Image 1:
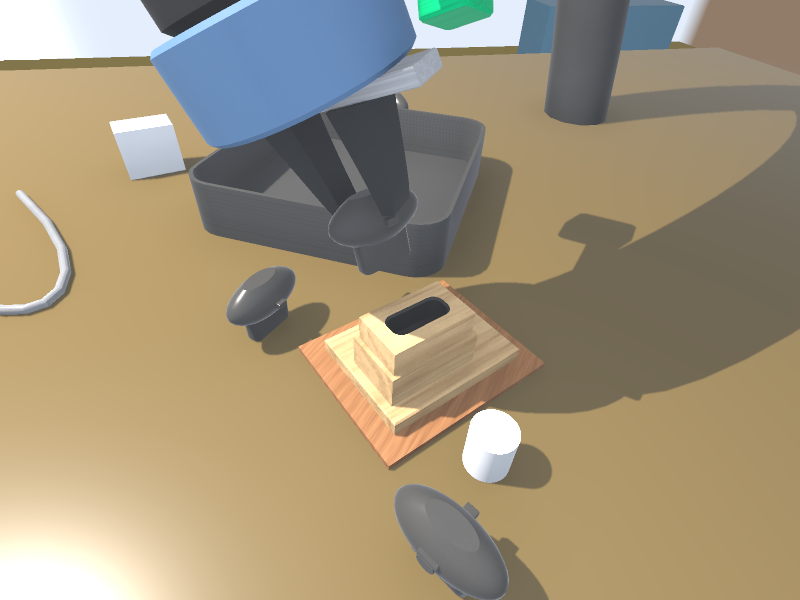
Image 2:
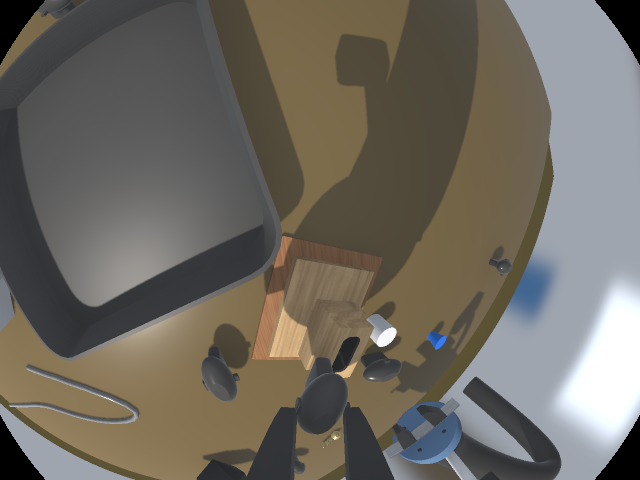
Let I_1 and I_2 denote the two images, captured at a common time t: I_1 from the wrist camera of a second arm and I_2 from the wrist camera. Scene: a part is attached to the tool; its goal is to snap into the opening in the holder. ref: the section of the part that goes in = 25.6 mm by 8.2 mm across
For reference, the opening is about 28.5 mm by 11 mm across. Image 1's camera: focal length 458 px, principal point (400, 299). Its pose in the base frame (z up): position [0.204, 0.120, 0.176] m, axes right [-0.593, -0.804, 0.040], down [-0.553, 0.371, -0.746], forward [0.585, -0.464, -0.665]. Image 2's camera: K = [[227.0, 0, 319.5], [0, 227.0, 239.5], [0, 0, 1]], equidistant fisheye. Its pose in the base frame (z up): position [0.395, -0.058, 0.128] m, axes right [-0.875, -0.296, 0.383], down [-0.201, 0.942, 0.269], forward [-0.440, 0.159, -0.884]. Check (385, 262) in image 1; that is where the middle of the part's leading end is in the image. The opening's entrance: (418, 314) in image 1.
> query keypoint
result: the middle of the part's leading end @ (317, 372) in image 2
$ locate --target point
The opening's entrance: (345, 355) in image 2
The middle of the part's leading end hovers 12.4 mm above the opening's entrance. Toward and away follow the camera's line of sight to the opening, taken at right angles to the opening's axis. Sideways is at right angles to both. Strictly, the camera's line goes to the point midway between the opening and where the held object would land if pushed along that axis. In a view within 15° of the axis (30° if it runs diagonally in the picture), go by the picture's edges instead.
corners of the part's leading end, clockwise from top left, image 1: (358, 271), (401, 250), (412, 253), (368, 276)
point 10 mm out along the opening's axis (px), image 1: (419, 297)
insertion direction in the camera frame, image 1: [-0.04, 0.75, 0.66]
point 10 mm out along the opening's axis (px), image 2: (352, 366)
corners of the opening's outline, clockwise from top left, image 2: (345, 338), (360, 337), (344, 370), (330, 372)
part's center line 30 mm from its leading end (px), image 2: (322, 419)
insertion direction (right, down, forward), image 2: [-0.38, -0.27, 0.88]
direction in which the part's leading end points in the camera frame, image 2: [-0.08, -0.26, 0.96]
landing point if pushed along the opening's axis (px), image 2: (309, 357)
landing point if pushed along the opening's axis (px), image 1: (385, 284)

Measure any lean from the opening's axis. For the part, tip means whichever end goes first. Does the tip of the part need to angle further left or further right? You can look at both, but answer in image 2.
Further left

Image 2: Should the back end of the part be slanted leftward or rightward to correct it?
It should be slanted rightward.

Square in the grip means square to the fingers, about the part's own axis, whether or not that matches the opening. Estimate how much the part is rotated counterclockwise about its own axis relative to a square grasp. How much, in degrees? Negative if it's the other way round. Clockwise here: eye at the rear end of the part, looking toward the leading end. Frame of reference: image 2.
-16

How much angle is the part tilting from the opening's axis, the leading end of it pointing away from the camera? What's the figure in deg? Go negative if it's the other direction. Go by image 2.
9

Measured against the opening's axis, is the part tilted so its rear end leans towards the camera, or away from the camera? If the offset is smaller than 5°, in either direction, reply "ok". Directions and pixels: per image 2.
towards

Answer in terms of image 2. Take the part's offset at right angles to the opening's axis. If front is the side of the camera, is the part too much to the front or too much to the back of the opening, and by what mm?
Too much to the front, 16.3 mm.

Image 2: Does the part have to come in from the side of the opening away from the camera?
No

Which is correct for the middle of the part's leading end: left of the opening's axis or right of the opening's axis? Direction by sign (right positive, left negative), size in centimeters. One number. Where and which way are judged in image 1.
-1.54
